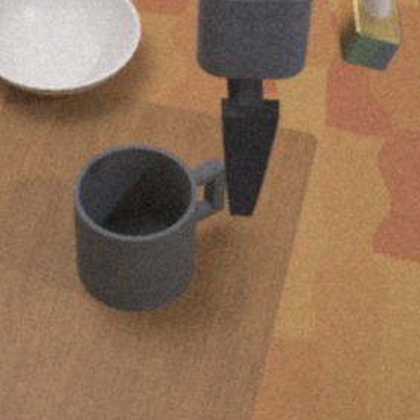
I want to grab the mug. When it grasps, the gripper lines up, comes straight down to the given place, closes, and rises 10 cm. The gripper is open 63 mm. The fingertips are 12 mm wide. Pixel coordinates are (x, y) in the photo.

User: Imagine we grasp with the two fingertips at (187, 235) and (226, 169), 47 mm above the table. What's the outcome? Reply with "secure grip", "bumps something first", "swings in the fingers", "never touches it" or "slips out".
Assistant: bumps something first
